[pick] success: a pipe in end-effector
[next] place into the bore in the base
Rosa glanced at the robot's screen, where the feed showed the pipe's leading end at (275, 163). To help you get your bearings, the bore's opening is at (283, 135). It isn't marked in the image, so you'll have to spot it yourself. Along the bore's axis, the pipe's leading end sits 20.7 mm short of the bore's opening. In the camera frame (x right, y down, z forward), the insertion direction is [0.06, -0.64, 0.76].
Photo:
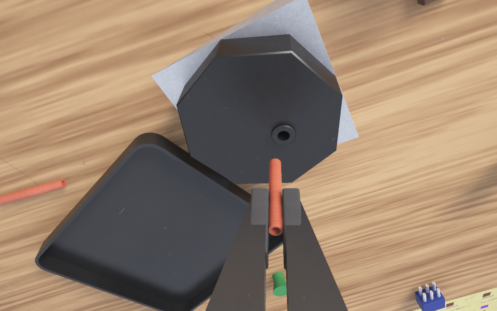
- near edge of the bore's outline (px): (283, 130)
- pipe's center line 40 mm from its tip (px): (275, 218)
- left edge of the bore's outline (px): (277, 136)
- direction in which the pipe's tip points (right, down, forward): [0.08, -0.56, 0.83]
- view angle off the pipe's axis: 35.9°
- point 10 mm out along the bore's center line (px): (284, 146)
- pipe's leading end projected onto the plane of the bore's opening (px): (274, 139)
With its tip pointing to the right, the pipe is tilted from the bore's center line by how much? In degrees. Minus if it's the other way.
+0.4
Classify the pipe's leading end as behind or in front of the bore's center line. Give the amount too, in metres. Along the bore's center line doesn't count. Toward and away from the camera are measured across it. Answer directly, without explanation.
behind, 0.002 m
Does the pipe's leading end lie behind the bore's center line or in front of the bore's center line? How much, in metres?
behind, 0.002 m
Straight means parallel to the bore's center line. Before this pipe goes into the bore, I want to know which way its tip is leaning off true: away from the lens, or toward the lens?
Away from the lens
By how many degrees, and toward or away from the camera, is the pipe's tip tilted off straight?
6.1 degrees, away from the camera.
